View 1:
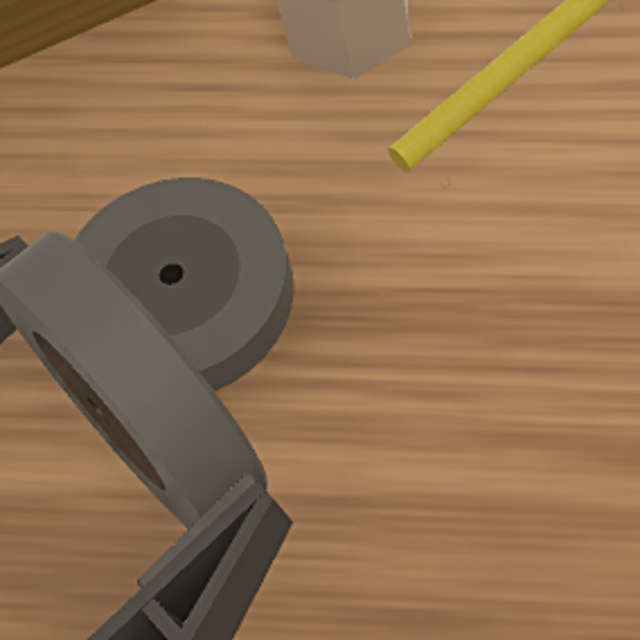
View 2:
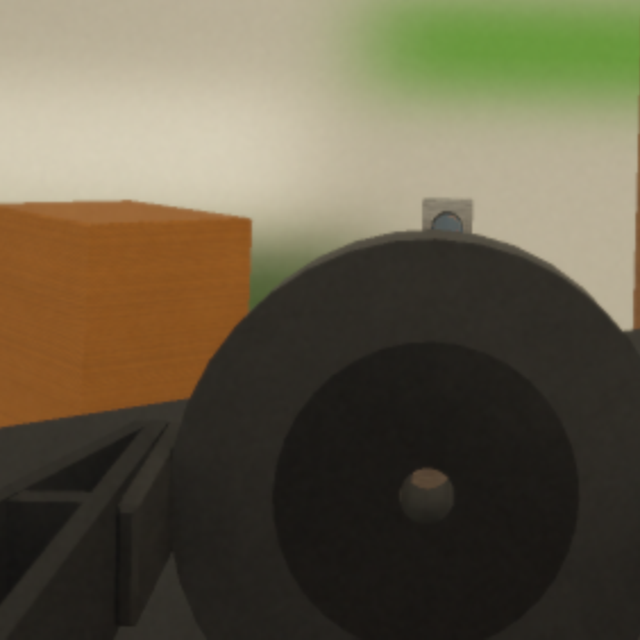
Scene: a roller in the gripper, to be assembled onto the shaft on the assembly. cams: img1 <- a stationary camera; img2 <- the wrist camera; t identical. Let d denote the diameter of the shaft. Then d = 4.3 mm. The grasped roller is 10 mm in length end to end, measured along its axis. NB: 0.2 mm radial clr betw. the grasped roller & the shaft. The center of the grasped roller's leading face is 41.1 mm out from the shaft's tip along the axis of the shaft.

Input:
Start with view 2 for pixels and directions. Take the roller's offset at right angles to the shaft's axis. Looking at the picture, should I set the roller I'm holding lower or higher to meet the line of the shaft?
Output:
higher

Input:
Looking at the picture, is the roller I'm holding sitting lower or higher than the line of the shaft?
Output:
lower

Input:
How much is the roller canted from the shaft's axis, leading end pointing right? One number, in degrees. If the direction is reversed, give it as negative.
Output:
0
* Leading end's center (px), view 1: (159,360)
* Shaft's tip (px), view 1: (398,160)
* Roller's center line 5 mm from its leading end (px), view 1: (129,385)
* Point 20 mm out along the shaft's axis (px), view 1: (288,252)
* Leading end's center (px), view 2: (428,463)
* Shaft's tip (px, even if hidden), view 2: (453,337)
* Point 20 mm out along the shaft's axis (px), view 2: (455,369)
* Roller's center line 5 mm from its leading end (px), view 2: (427,479)
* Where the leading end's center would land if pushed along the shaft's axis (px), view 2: (431,371)
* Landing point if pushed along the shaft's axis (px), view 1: (389,167)

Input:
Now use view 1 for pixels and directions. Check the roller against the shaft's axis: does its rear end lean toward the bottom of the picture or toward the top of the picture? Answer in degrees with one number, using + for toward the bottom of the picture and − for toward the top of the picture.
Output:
0

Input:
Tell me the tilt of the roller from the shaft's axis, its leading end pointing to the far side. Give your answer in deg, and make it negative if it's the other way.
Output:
0
